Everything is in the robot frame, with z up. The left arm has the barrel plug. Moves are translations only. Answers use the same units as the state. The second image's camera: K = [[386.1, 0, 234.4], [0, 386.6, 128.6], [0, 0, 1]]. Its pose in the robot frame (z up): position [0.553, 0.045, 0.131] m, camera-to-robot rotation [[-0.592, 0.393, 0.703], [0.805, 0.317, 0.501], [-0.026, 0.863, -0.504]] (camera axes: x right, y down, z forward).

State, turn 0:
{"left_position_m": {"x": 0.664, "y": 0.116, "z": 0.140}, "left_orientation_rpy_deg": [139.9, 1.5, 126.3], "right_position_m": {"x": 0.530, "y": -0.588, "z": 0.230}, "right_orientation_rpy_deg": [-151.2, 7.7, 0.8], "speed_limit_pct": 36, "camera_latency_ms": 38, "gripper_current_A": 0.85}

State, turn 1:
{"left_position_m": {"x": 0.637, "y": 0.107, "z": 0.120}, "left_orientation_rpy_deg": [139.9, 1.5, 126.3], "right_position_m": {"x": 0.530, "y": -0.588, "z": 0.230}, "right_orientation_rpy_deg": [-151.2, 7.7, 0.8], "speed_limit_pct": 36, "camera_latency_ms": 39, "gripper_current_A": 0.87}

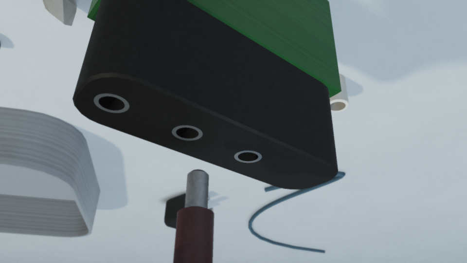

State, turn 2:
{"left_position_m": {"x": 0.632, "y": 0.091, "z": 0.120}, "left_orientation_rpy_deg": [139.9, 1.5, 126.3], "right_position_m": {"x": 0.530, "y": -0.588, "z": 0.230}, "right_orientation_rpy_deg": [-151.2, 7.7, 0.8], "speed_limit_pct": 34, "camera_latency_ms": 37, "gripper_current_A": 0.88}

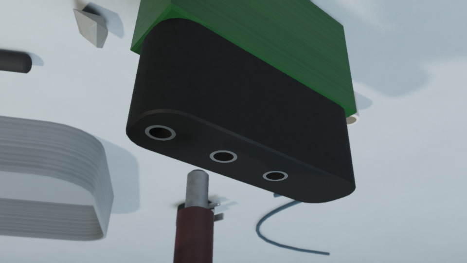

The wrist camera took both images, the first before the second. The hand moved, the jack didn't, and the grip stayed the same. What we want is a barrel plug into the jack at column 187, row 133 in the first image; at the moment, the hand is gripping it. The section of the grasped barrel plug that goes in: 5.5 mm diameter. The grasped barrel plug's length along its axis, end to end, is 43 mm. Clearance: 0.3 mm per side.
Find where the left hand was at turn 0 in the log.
{"x": 0.664, "y": 0.116, "z": 0.140}
